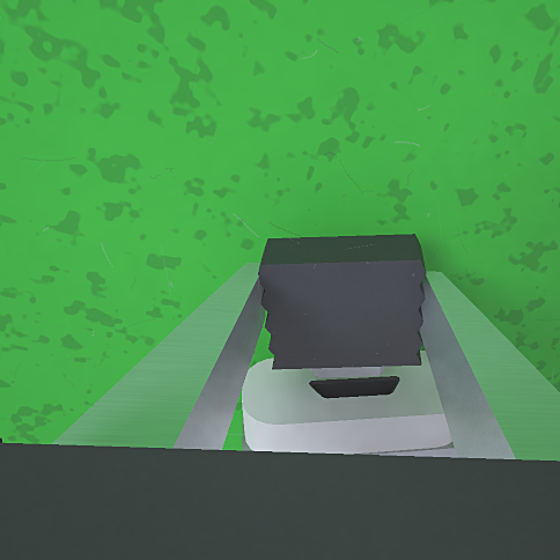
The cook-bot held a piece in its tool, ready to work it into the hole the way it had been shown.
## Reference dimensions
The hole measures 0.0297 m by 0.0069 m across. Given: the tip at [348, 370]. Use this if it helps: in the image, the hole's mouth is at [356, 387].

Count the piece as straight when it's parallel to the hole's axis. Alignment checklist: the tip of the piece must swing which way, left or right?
left
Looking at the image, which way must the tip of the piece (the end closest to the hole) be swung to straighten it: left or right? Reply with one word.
left
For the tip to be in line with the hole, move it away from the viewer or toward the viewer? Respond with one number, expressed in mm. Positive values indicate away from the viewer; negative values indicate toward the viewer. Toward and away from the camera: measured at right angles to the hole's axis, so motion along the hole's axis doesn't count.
0.0
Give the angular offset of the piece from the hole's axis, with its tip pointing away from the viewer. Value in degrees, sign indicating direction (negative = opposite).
1
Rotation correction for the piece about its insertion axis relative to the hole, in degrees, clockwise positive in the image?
-8
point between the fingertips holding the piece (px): [343, 293]
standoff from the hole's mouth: 7.4 mm
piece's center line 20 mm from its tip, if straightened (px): [351, 322]
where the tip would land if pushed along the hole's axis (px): [347, 386]
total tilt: 6°
